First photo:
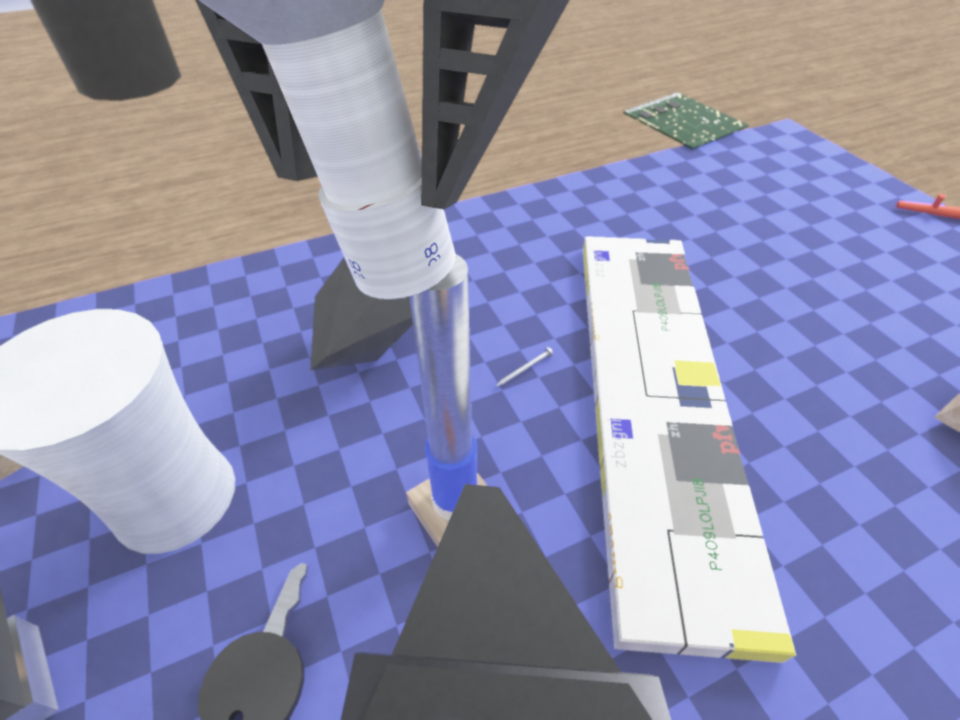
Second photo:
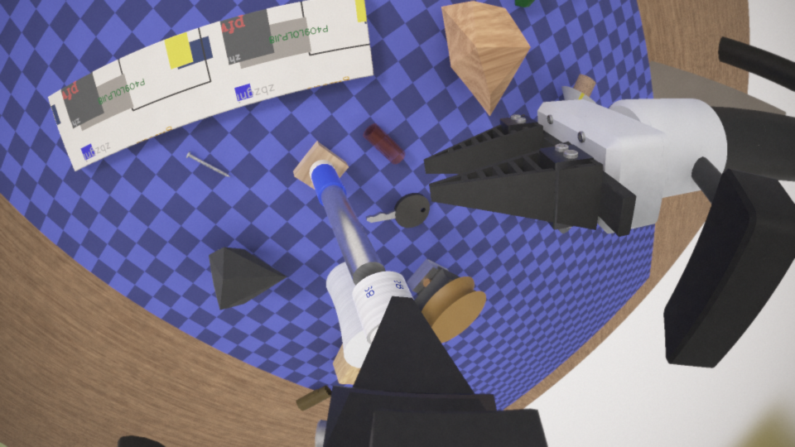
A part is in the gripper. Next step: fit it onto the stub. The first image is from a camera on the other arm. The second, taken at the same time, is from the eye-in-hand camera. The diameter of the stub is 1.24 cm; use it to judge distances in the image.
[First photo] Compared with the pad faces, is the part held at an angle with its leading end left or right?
Right

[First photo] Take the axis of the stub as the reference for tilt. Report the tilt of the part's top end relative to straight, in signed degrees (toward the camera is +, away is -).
-5°

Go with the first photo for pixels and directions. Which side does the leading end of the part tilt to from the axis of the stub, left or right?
Right

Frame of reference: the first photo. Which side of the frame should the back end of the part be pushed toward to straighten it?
Right

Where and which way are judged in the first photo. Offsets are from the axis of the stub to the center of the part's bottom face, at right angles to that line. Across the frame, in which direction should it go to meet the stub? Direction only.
right

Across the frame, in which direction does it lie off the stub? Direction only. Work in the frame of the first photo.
left

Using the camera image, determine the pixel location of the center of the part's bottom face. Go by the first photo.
(405, 266)

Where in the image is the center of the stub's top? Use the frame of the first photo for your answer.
(436, 269)

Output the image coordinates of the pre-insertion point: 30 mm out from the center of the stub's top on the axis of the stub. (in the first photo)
(425, 122)

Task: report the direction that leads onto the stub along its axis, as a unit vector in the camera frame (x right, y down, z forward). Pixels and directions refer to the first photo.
[0.00, 0.66, 0.75]

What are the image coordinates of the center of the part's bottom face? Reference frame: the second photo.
(378, 288)

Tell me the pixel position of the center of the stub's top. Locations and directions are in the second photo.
(369, 275)

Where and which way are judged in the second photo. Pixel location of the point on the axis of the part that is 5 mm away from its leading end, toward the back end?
(382, 299)

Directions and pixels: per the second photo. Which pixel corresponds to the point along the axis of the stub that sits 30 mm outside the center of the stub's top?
(399, 337)

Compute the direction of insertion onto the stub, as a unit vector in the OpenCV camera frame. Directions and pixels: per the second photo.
[-0.37, -0.49, 0.79]

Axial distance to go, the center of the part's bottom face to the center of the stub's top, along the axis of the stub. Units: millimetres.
2.0 mm

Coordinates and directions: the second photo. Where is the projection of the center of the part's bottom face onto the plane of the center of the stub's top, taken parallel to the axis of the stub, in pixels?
(376, 285)

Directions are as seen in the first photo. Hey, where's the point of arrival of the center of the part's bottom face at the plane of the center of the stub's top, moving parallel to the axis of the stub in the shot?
(406, 274)

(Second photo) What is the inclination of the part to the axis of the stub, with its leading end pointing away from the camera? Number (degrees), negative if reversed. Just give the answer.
-10
